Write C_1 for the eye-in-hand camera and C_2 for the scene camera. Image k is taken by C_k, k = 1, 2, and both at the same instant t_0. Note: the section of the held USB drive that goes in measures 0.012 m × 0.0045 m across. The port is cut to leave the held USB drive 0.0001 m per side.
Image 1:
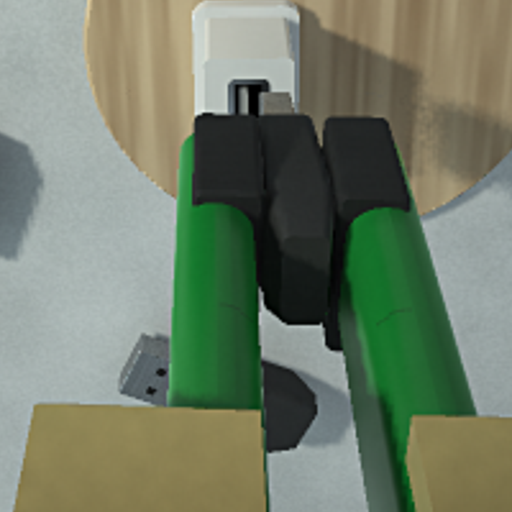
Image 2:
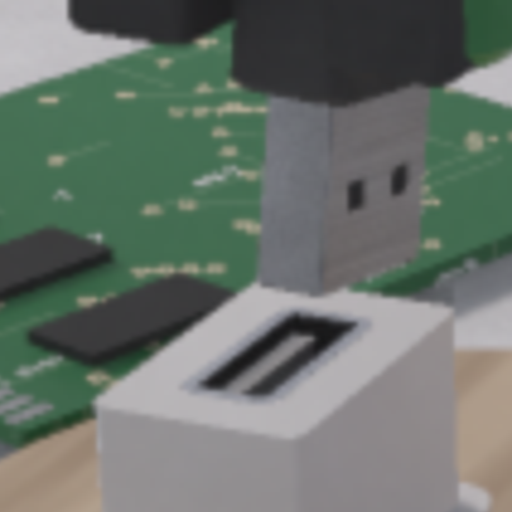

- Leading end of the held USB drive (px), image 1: (273, 129)
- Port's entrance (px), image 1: (249, 117)
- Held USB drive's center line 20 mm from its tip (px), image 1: (288, 199)
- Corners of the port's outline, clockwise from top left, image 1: (233, 83), (264, 83), (264, 150), (234, 150)
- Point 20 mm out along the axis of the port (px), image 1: (255, 202)
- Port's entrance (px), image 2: (279, 355)
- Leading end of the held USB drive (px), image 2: (338, 273)
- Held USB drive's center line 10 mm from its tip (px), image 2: (349, 110)
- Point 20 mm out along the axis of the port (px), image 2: (264, 40)
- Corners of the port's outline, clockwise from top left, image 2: (193, 387), (291, 312), (361, 323), (265, 399)
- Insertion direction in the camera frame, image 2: [-0.03, 0.93, 0.36]
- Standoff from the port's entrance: 5.2 mm
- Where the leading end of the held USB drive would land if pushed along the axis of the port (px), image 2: (342, 353)
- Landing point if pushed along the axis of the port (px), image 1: (271, 108)

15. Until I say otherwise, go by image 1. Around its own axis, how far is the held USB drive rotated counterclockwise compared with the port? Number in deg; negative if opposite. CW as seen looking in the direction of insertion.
-2

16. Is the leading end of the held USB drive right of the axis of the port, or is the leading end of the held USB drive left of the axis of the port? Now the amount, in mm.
3.5 mm right

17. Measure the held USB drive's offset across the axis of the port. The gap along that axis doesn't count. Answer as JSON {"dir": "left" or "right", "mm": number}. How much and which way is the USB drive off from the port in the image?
{"dir": "right", "mm": 3.5}

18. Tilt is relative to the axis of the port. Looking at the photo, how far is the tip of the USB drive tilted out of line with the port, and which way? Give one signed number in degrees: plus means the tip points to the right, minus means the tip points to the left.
-2°

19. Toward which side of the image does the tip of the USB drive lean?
Left

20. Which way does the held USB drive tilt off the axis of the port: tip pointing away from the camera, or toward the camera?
Away

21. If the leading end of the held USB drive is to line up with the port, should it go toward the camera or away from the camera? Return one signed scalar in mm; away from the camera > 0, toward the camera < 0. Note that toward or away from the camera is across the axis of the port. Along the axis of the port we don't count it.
1.3

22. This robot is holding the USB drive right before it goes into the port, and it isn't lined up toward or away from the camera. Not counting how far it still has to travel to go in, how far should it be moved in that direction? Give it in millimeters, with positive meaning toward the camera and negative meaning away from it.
-1.3 mm
